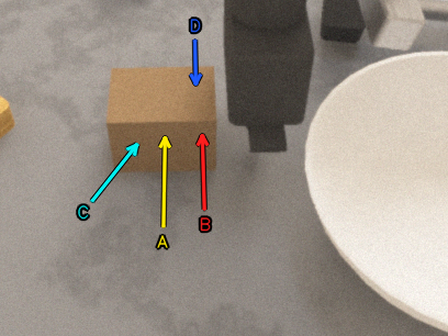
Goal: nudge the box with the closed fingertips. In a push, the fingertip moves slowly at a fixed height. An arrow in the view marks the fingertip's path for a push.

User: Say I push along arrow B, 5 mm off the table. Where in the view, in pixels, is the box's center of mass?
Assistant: (163, 119)

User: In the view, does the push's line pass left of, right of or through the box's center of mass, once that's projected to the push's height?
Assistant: Right of it

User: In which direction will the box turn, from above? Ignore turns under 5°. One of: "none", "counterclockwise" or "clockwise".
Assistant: counterclockwise
